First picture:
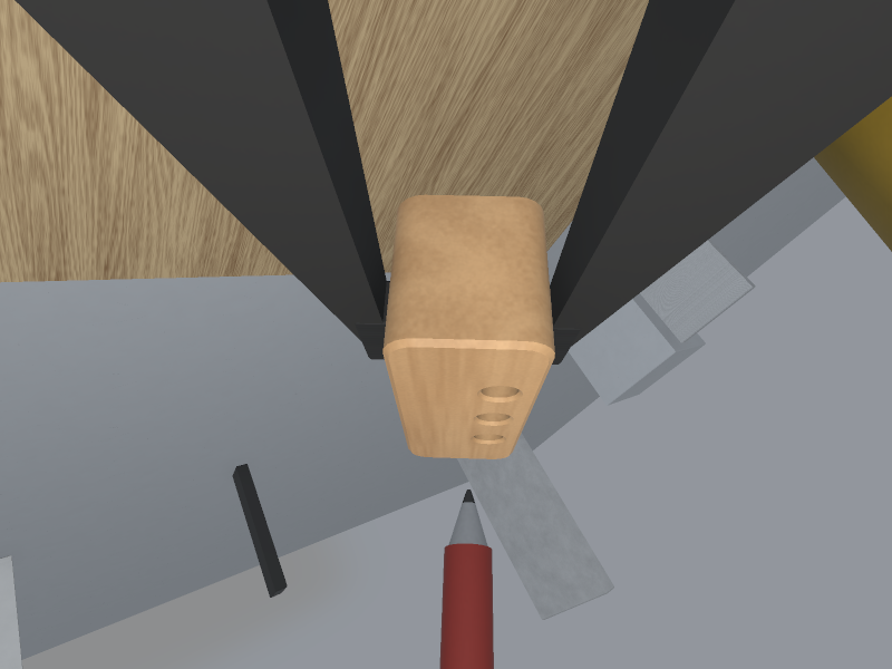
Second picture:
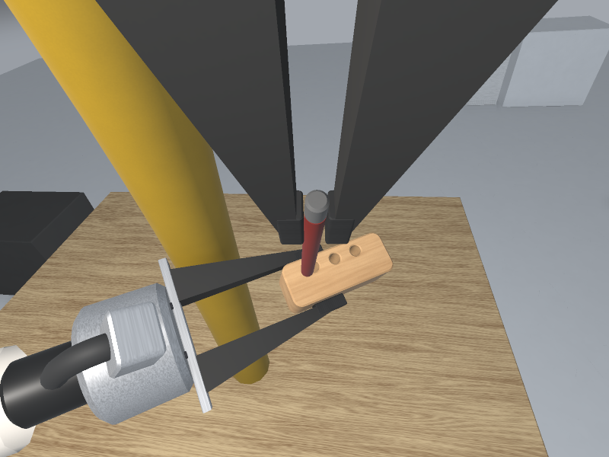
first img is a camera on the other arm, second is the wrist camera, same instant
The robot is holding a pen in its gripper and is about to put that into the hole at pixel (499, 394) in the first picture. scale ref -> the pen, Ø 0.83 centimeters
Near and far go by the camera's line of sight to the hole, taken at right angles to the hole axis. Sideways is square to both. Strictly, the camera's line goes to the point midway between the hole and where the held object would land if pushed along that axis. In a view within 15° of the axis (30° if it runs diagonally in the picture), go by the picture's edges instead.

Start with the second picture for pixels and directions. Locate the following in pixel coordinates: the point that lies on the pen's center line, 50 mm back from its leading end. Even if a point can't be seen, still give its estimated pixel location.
x=309, y=255

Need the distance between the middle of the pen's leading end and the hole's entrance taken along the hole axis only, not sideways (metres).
0.0240 m

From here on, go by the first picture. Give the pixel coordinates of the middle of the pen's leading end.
x=468, y=490

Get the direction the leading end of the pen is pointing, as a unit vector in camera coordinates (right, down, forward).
[0.04, -0.82, 0.57]

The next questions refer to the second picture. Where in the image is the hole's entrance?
x=313, y=266

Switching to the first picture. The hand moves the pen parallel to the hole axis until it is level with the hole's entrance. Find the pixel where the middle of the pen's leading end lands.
x=470, y=371

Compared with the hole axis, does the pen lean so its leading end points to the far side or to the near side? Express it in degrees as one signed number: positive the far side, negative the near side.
7.2

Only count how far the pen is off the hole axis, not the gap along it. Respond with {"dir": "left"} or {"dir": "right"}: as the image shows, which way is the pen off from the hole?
{"dir": "left"}

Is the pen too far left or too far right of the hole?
left

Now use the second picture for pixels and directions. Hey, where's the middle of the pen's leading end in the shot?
x=306, y=273

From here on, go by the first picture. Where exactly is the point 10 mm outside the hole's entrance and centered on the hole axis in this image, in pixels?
x=500, y=437

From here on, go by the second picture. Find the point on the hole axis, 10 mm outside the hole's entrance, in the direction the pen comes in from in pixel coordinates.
x=316, y=262

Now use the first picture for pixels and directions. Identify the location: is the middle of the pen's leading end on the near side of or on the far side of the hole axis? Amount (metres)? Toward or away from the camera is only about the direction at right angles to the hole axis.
Near side, 0.0134 m

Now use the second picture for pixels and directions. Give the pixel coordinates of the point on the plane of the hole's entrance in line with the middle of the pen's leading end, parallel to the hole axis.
x=302, y=281

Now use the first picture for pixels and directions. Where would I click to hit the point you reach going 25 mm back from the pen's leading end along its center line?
x=467, y=649
